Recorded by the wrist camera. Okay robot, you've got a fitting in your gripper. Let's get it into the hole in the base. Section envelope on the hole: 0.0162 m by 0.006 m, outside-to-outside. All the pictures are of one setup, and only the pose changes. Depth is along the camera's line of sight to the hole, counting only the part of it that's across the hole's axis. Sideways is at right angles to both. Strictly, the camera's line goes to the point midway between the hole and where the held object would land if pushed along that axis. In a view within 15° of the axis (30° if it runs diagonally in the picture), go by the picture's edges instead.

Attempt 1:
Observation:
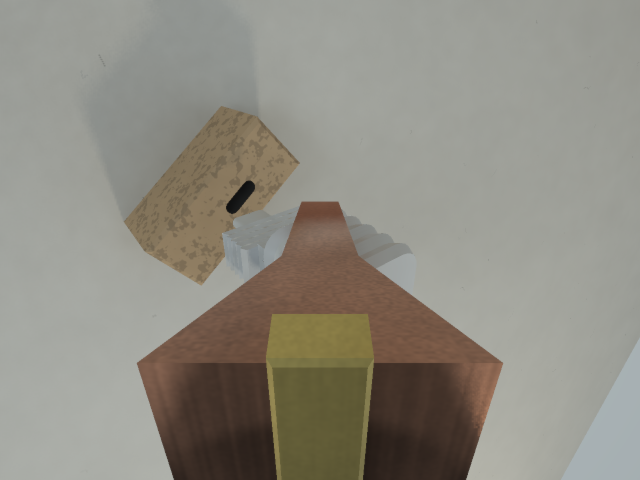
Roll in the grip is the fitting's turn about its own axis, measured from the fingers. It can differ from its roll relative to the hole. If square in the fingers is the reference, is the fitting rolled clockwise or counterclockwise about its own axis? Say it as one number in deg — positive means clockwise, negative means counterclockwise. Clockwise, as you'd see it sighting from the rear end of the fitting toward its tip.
0
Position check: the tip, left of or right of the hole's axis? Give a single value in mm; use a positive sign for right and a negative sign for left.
-4
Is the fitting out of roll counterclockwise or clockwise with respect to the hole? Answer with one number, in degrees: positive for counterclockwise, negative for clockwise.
-38
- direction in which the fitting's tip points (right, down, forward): [-0.63, -0.41, 0.67]

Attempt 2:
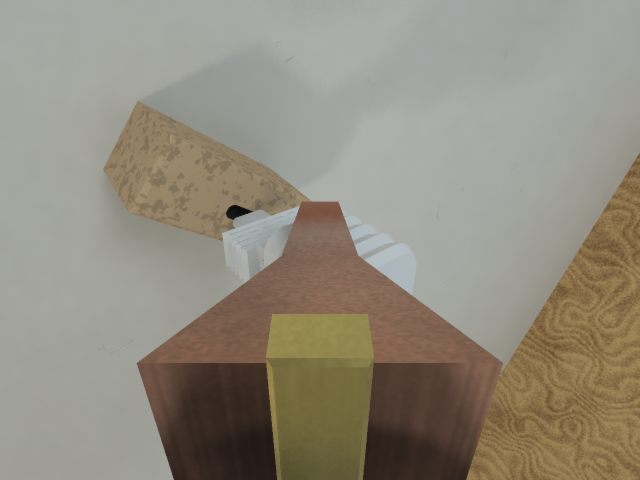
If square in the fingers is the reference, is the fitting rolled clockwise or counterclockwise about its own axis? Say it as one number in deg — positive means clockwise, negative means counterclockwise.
0
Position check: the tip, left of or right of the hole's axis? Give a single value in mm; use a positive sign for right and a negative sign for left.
1
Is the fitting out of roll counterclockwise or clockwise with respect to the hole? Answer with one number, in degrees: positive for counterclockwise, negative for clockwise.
36
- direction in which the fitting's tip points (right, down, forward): [-0.63, -0.41, 0.67]

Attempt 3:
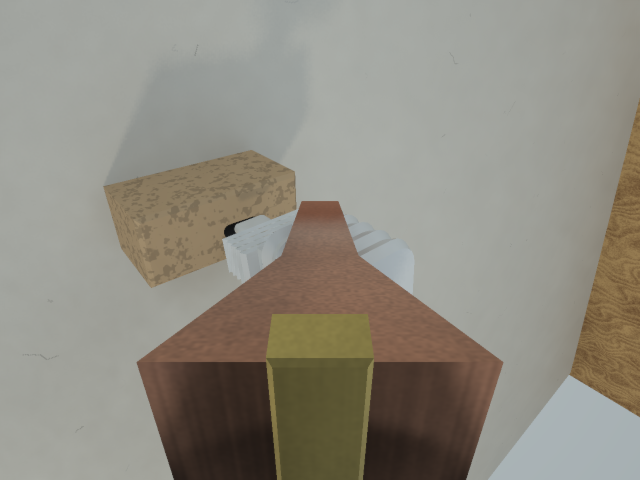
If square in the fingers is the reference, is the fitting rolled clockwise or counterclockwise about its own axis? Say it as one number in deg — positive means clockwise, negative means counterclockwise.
-2
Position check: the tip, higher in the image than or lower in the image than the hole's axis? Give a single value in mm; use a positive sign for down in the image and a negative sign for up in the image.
-3
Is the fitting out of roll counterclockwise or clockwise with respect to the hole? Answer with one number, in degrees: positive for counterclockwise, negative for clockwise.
2
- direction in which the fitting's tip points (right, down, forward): [-0.62, -0.36, 0.70]

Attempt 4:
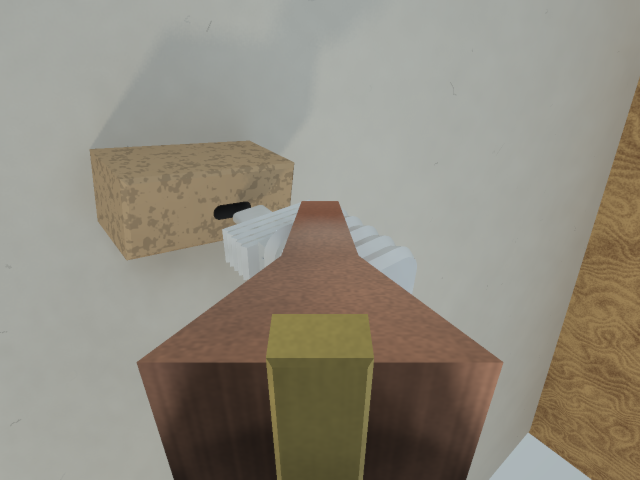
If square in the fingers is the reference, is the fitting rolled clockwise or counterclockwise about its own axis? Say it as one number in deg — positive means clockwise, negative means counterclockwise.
0
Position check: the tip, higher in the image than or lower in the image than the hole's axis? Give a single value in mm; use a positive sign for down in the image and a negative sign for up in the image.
-3
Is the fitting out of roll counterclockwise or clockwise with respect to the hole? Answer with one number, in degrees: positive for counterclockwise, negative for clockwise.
9
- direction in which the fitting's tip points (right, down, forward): [-0.62, -0.44, 0.65]

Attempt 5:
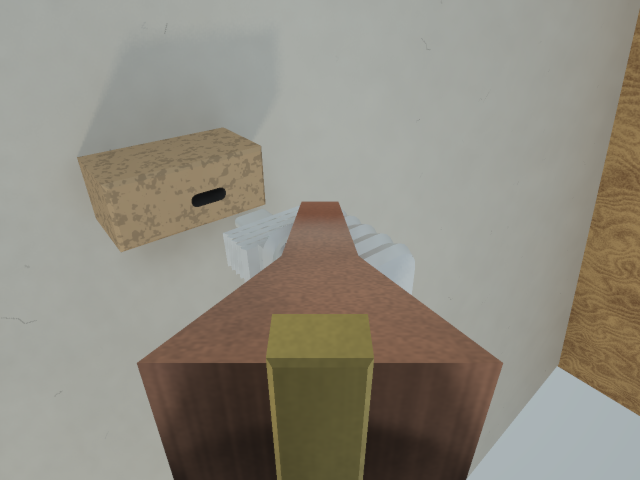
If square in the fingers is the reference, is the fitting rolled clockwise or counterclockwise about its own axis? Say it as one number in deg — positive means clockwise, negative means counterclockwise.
-1
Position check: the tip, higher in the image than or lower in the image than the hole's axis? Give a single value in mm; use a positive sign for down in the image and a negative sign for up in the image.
-3
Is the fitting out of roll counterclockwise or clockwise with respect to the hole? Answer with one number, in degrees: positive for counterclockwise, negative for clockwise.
1
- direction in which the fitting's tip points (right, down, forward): [-0.61, -0.41, 0.68]

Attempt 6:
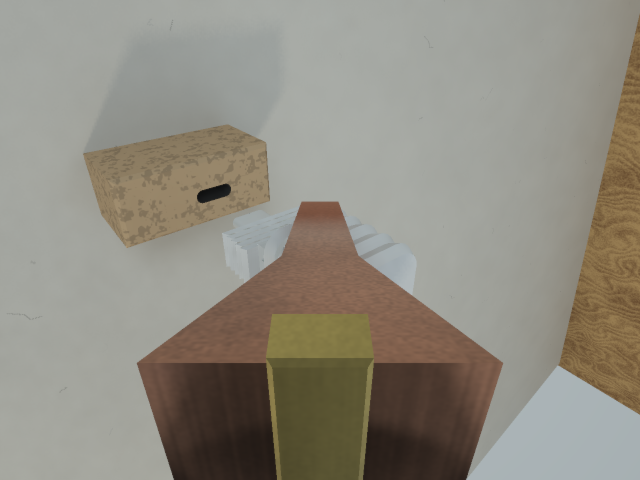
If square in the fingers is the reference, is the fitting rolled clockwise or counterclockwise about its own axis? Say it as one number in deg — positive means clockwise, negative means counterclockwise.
0
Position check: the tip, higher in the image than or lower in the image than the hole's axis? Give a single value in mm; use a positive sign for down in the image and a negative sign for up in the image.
0
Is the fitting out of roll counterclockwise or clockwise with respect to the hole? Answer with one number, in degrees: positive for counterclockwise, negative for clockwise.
0
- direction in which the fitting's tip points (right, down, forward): [-0.63, -0.41, 0.67]
